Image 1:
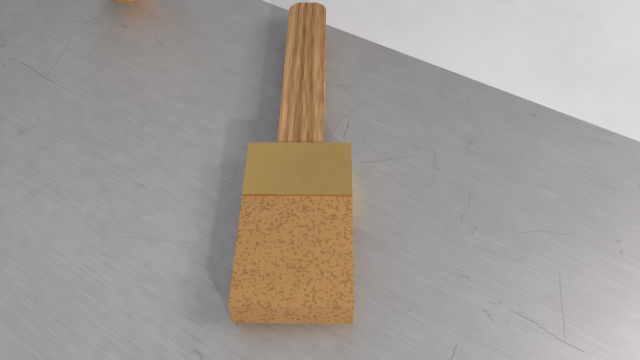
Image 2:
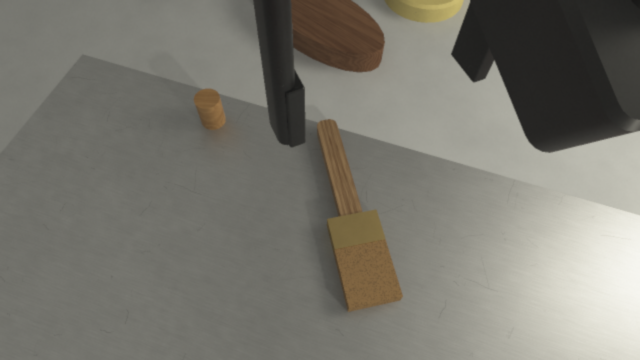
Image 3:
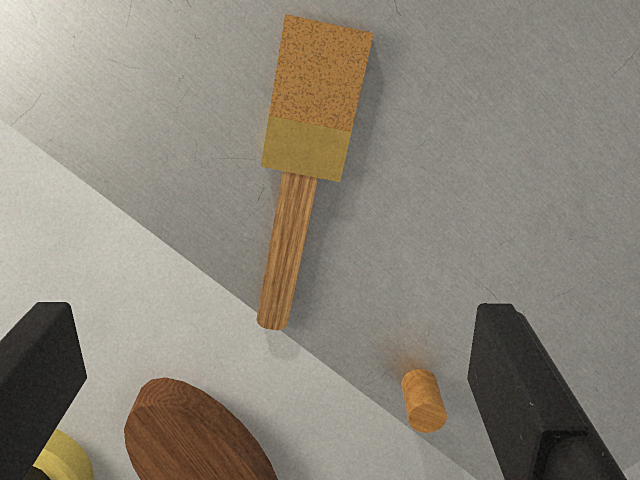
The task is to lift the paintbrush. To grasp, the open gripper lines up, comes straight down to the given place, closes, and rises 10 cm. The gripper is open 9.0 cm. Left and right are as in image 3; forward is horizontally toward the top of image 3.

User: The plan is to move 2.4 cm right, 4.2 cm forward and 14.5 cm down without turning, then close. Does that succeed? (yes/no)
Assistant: no

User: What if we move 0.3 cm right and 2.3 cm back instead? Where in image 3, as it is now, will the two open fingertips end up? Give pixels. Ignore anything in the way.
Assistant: [109, 418] and [472, 420]

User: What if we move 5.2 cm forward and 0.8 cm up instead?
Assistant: [4, 123] and [519, 123]

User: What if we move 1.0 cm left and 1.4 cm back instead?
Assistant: [49, 390] and [422, 391]

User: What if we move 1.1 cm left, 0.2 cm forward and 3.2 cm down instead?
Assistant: [85, 268] and [403, 269]
